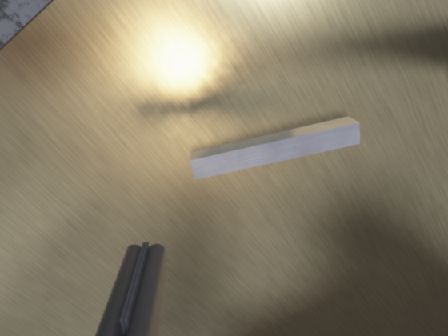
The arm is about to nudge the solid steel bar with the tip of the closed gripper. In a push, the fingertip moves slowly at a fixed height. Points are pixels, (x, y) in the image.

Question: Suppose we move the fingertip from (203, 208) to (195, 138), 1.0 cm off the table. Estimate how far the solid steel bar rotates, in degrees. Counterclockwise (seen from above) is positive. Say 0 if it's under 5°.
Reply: -26
